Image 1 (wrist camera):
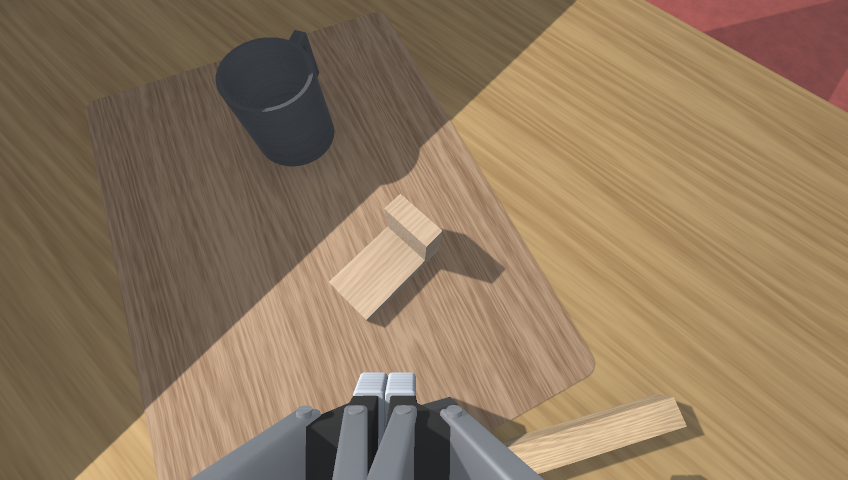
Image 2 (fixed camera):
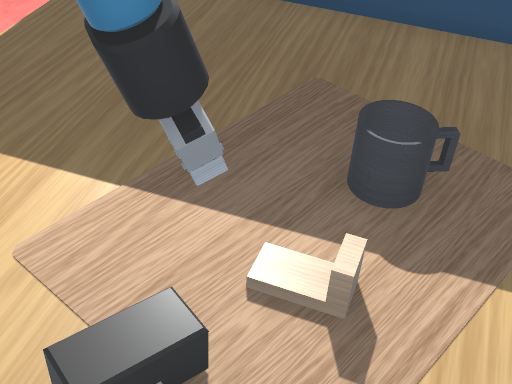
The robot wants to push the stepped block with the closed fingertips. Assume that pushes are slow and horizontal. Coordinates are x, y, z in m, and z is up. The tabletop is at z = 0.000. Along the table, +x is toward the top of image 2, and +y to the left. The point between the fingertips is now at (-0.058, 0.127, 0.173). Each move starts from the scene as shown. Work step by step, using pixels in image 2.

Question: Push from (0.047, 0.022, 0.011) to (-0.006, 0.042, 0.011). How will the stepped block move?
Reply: Center of mass: (318, 275)
Path: (320, 238) to (302, 277)
Looking along the push, its line passes 0.014 m right of the center of mass.
Pushing on the right turns it counterclockwise.
Answer: It slides, and turns counterclockwise by about 45° (seen from above).

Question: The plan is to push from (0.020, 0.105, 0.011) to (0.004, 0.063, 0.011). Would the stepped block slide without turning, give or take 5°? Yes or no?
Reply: Center of mass: (318, 275)
Path: (234, 254) to (280, 268)
The line of the push goes through the center of mass.
That leaves almost no lever to turn it.
Answer: Yes

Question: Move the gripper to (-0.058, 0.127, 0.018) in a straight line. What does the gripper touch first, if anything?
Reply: Path of the gripper's tip: (207, 169) to (206, 314)
Height above the table: 0.173 m to 0.018 m
After 0.139 m, a finger hits the mallet at (190, 309).
Answer: The mallet

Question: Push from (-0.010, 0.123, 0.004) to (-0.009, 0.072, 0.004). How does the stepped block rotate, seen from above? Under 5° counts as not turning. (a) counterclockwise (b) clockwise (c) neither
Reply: Center of mass: (318, 275)
Path: (214, 282) to (270, 283)
Looking along the push, its line passes 0.001 m left of the center of mass.
That leaves almost no lever to turn it.
Answer: c
